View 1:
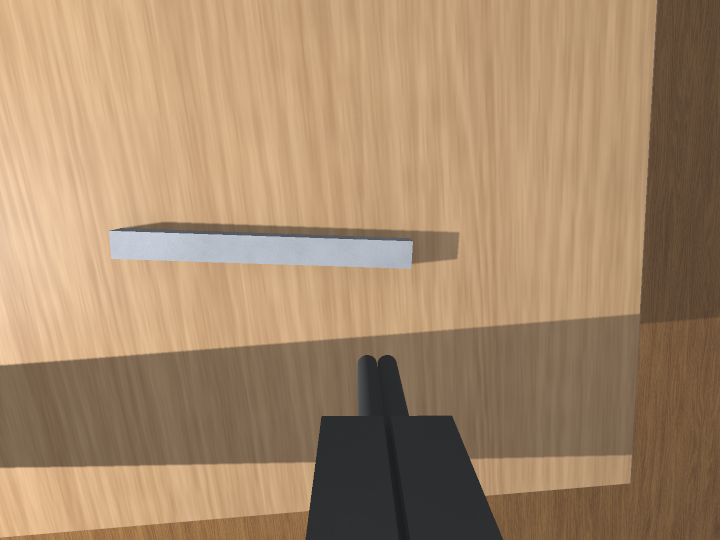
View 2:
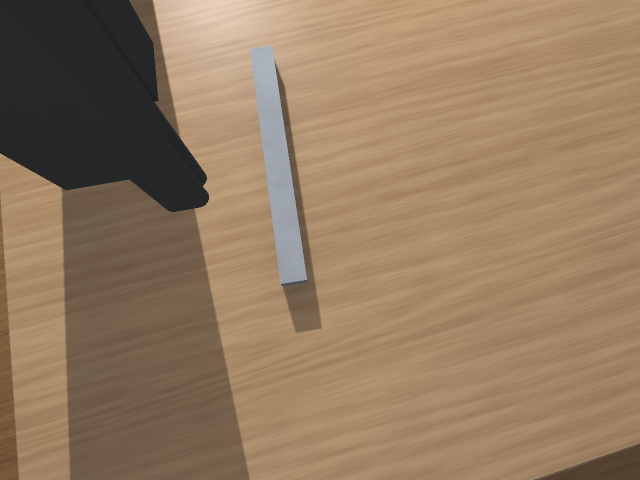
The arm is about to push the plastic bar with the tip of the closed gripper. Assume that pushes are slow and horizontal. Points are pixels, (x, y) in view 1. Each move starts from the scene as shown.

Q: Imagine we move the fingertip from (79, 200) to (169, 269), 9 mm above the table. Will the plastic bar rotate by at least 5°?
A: Yes.

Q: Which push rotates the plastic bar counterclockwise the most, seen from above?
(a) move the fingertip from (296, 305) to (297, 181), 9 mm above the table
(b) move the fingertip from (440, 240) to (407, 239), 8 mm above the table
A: (a)

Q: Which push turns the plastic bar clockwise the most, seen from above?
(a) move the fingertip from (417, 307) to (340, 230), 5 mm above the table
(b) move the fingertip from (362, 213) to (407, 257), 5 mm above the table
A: (b)

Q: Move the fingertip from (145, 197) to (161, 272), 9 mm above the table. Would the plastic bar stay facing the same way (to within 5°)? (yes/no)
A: no

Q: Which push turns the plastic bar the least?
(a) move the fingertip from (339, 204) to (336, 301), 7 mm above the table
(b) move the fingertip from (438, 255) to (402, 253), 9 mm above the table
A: (b)
